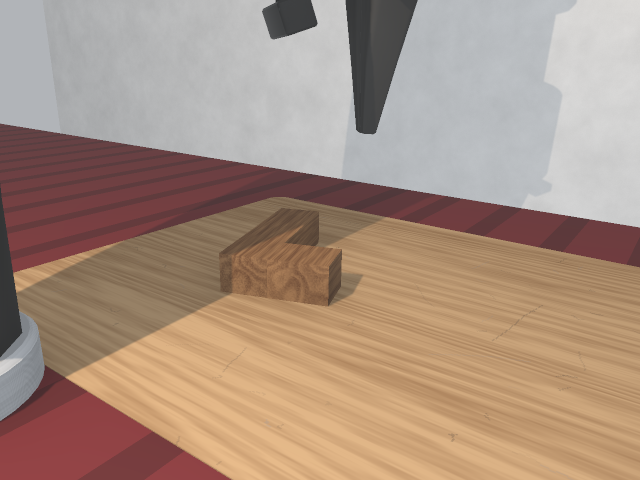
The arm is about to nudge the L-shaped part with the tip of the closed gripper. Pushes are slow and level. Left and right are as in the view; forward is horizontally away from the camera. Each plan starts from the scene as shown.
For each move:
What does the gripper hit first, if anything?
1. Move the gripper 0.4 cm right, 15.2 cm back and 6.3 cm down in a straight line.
Nothing
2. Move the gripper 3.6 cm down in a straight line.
Nothing
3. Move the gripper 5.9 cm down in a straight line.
Nothing
